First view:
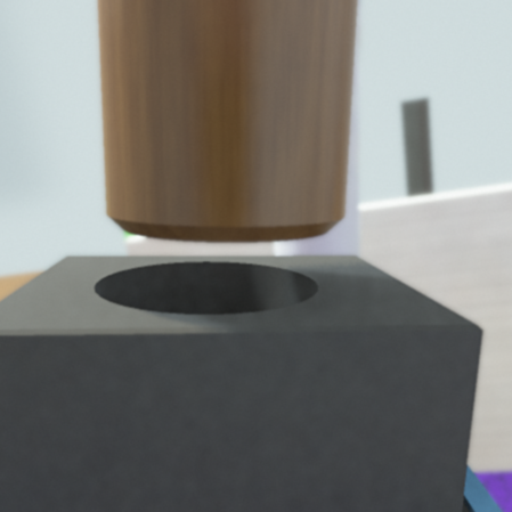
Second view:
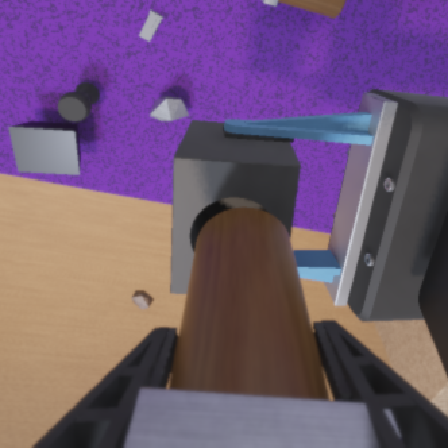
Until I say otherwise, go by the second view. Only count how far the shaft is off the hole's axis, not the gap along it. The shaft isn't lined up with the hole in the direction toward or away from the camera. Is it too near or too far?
Too near
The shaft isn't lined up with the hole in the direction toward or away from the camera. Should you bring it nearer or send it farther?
Farther
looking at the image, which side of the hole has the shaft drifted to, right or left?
right
